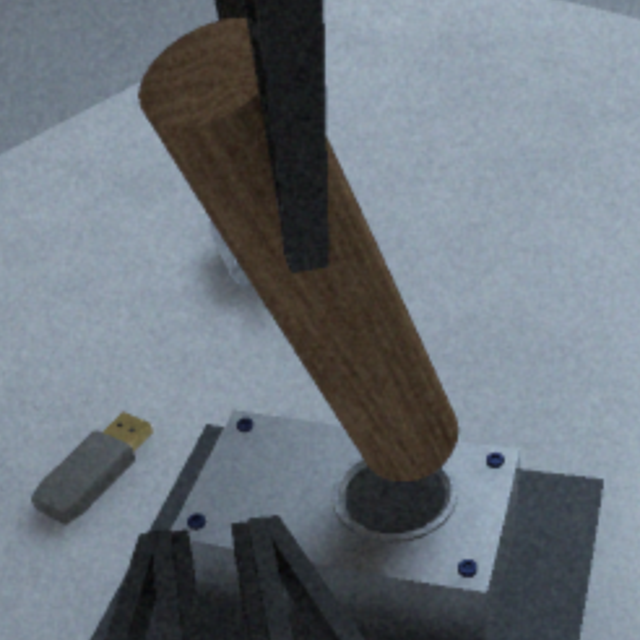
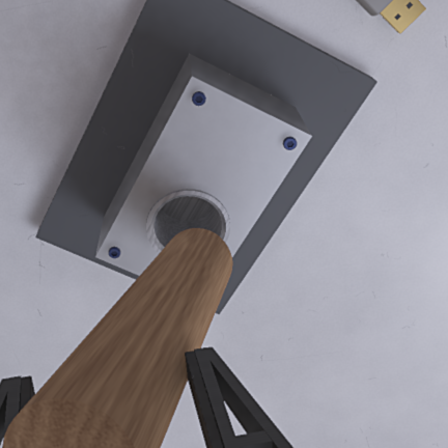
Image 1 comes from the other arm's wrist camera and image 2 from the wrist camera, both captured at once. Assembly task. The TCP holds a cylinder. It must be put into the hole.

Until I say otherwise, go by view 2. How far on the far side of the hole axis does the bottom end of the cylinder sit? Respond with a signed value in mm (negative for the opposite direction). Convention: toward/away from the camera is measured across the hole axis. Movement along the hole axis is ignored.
5
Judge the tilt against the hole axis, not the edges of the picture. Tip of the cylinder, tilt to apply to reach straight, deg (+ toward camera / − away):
17°
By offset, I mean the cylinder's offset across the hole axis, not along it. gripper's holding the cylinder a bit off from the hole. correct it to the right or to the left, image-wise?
to the left
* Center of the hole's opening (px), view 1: (394,491)
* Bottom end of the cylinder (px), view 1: (409,436)
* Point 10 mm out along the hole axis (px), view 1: (392,463)
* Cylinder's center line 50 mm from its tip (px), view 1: (346,320)
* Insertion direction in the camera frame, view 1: [0.11, 0.82, 0.56]
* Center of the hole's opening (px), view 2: (188,228)
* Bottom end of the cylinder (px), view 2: (198,261)
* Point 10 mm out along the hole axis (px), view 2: (188,242)
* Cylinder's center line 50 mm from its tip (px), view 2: (166,313)
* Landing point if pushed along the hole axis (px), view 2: (196,240)
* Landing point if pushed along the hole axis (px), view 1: (411,478)
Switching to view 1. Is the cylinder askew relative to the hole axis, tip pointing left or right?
Right
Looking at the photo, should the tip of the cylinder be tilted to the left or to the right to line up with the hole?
To the left.
